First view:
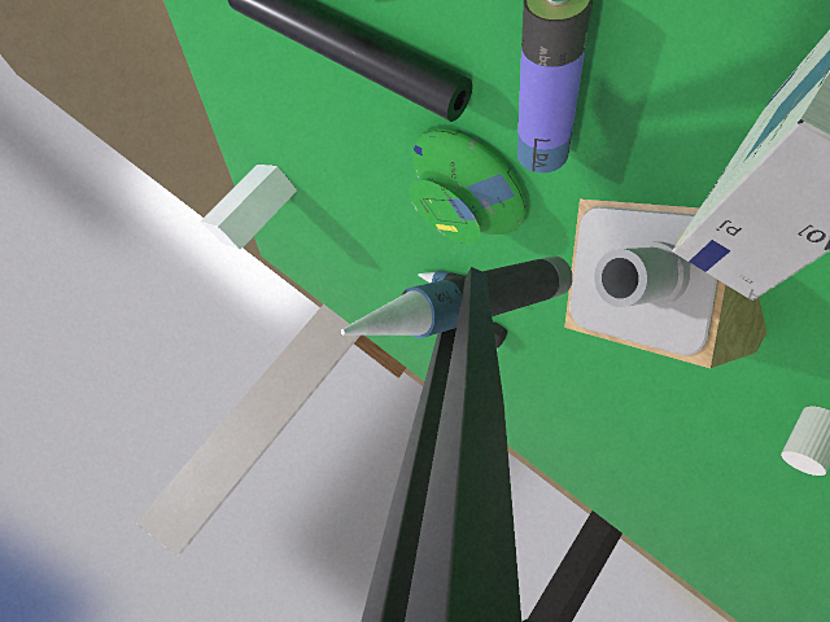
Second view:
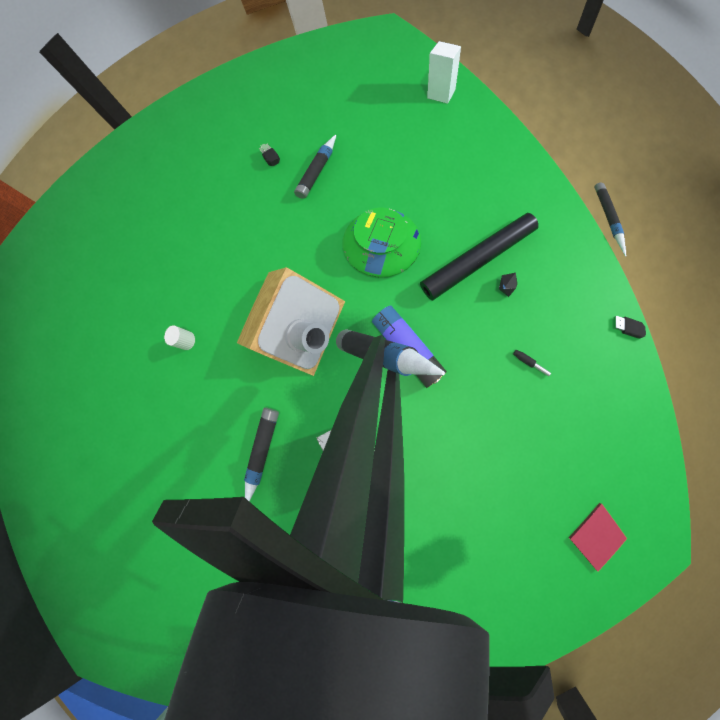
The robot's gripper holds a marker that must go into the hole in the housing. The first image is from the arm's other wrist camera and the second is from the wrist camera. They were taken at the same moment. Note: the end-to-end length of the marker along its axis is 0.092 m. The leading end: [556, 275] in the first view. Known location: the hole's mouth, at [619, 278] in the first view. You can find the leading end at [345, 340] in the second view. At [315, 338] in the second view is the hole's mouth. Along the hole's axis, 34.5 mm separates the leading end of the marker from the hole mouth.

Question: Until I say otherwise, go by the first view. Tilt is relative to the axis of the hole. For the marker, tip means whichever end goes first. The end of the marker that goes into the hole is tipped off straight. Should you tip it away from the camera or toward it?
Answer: toward
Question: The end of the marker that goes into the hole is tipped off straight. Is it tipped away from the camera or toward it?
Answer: away
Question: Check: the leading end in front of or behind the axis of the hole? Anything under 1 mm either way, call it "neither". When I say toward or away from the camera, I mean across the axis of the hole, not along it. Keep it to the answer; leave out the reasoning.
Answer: behind
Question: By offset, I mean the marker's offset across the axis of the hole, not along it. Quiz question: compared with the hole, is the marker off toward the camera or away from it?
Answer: Away from it
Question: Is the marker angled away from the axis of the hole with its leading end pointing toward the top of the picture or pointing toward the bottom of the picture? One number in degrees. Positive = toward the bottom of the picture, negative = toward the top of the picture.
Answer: -5.4
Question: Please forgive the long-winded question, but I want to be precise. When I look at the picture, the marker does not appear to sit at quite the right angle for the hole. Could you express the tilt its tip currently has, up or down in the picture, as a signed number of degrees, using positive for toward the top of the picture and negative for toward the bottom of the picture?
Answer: +5.4°
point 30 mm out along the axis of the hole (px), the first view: [571, 283]
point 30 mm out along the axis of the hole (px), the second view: [336, 342]
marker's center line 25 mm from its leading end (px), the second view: [364, 346]
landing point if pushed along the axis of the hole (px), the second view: [320, 335]
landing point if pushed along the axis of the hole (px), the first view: [612, 270]
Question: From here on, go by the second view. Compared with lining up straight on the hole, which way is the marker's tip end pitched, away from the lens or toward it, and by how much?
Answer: Away from the lens, 5.4°
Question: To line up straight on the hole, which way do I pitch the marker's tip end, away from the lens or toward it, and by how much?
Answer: Toward the lens, 5.4°
